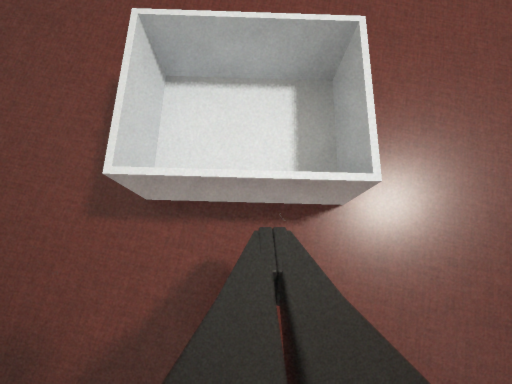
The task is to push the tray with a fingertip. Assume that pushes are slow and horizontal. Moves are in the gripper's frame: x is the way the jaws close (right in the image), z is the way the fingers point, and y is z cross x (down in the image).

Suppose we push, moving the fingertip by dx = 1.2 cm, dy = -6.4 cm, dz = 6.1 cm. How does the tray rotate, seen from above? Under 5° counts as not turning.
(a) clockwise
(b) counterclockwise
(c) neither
b
